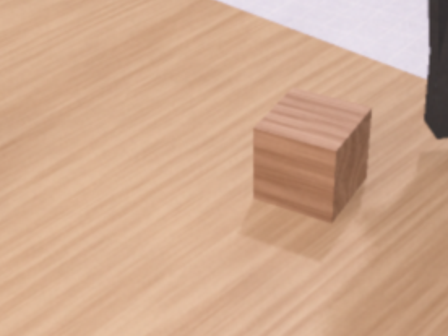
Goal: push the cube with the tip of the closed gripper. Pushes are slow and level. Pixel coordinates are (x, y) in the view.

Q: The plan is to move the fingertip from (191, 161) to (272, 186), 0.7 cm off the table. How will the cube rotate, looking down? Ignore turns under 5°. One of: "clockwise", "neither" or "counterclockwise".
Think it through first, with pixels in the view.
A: In the view, it goes mostly right.
The center of mass is at (311, 153). Projected to the push's height, it's at (311, 173).
The push's line passes below the center of mass.
Pushing right, below the center of mass, turns it counterclockwise.
Answer: counterclockwise
